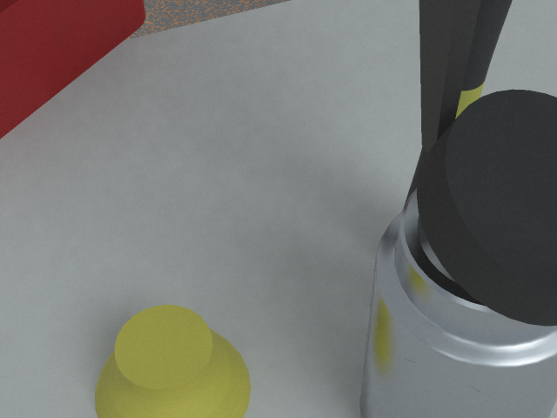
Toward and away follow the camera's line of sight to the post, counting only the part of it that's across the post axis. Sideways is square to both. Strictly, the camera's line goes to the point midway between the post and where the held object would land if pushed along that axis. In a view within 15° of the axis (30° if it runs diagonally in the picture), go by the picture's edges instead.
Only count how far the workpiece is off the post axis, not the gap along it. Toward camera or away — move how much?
4.0 mm away from the camera.
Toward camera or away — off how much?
4.0 mm toward the camera.
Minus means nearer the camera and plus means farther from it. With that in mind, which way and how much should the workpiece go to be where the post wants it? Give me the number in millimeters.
+4.0 mm
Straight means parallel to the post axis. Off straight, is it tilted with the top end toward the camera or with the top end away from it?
Top toward
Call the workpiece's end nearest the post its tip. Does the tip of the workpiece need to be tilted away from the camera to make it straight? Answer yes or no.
no
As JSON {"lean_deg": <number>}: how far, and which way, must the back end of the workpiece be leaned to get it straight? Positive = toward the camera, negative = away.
{"lean_deg": -2.9}
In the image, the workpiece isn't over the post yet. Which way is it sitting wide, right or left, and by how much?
Right, 4.6 mm
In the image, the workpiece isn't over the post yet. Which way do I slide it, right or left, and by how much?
Left, 4.6 mm
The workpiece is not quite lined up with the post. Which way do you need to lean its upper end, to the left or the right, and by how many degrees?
To the left, 20.9°
